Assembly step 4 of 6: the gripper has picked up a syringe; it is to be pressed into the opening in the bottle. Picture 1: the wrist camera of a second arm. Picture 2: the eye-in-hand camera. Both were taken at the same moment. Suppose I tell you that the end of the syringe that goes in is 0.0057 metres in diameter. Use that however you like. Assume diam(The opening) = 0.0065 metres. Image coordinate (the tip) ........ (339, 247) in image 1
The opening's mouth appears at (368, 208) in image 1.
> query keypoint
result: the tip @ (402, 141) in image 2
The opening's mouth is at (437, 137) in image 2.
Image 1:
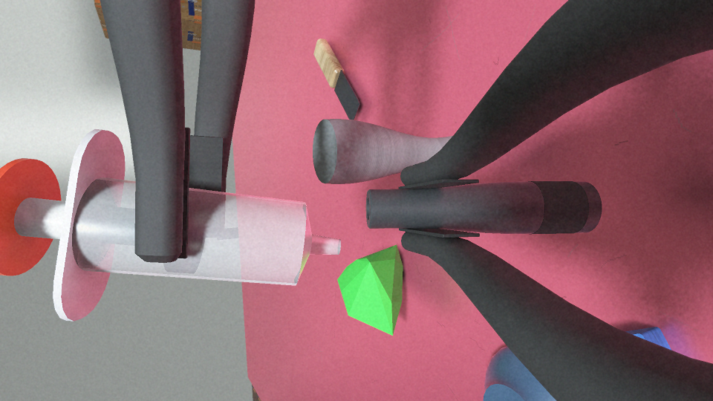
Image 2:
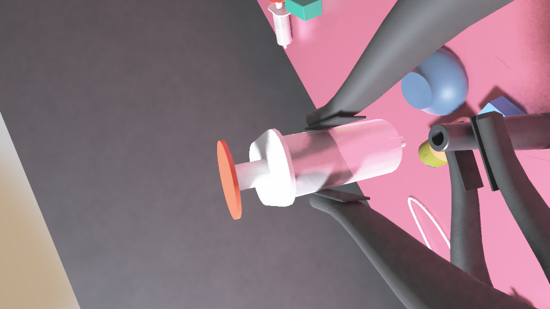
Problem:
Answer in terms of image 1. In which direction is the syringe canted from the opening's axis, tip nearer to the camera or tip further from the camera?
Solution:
Further
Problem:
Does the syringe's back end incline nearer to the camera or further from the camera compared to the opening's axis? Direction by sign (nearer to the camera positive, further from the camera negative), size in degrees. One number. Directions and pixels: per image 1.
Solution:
8.5
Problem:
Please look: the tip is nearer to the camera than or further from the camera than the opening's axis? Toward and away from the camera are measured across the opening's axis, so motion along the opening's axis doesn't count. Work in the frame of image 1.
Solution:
Further
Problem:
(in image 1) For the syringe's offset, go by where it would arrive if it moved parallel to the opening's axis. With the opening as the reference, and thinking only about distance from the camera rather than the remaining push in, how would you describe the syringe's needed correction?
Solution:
Closer to the camera
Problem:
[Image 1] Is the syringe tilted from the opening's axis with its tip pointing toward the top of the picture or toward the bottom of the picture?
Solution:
Down
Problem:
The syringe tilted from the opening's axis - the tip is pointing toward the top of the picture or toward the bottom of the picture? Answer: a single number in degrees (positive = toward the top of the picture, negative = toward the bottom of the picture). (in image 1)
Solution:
-6.8
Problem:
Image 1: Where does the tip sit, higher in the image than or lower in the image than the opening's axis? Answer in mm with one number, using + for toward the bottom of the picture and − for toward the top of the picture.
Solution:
10.9
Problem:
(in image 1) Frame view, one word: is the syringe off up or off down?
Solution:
down
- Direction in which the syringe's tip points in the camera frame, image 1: [0.97, 0.12, 0.23]
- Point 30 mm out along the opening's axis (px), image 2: (369, 142)
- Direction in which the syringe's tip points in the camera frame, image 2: [0.93, -0.19, 0.32]
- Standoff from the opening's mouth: 8.4 mm
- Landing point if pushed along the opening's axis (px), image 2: (419, 140)
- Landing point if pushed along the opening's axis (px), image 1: (368, 246)
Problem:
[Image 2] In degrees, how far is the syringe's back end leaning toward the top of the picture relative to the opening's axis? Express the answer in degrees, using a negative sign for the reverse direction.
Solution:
-6.9
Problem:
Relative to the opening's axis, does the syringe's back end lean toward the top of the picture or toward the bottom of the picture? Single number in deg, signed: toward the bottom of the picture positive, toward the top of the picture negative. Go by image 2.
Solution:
6.9
